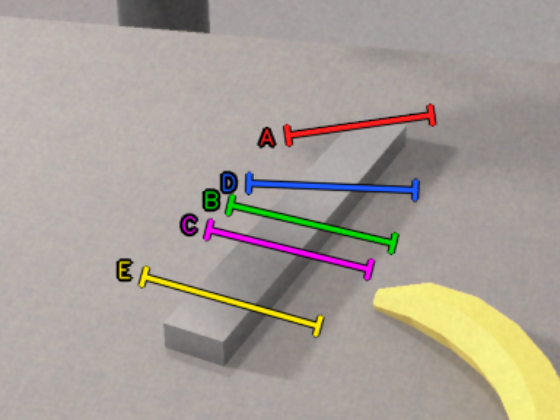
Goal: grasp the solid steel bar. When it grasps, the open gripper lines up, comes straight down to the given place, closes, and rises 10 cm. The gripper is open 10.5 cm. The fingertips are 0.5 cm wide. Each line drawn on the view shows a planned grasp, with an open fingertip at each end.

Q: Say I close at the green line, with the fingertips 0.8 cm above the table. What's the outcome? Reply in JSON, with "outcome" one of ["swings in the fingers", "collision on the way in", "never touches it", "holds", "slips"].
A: {"outcome": "holds"}
